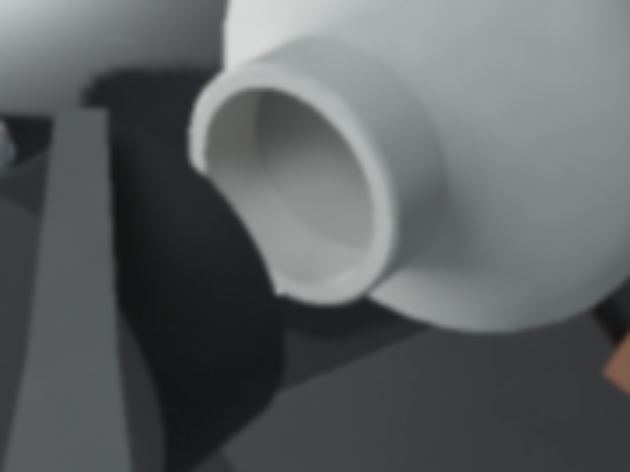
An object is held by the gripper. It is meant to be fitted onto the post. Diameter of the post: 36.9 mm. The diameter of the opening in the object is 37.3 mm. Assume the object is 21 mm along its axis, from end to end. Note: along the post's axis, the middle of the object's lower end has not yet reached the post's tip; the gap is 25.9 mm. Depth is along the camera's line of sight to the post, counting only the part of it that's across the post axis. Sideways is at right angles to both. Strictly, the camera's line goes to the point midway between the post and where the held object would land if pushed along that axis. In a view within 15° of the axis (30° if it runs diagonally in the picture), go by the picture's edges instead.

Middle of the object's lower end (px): (156, 277)
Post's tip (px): (283, 187)
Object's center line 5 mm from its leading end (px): (129, 295)
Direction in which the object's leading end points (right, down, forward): [0.72, -0.31, 0.62]
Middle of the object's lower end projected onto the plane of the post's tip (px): (281, 200)
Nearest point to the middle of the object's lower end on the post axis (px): (158, 263)
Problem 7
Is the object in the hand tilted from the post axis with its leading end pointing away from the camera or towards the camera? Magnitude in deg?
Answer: Towards, 1°
